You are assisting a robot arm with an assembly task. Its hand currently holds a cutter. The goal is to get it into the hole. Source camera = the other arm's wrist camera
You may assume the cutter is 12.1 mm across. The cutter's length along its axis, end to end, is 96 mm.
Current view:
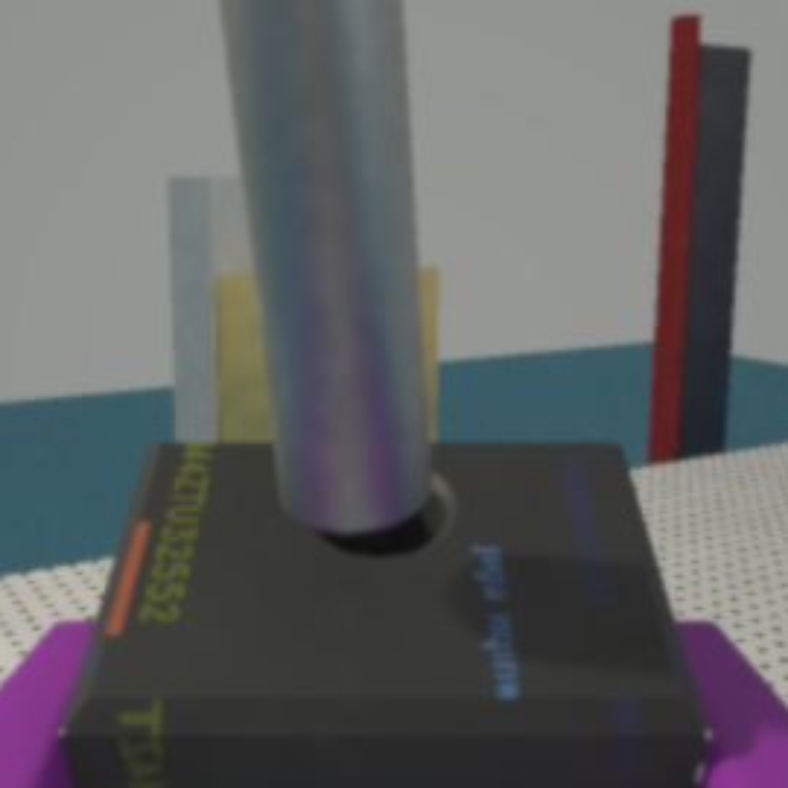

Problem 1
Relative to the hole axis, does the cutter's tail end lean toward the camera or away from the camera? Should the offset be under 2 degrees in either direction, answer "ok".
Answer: away
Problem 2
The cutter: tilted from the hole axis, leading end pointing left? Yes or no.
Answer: no
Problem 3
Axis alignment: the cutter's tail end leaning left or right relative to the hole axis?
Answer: left
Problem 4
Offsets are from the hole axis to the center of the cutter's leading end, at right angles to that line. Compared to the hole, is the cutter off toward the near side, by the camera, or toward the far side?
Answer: Toward the near side, 10 mm.
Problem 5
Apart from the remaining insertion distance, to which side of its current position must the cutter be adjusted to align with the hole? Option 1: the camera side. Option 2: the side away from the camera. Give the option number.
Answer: 2
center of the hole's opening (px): (379, 505)
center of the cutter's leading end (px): (357, 502)
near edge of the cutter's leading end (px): (356, 535)
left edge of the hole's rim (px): (311, 506)
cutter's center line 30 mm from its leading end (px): (322, 127)
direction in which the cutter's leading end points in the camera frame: [0.07, 0.90, 0.42]
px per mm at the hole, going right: 10.9
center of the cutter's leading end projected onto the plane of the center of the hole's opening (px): (359, 581)
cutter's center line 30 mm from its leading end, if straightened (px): (351, 143)
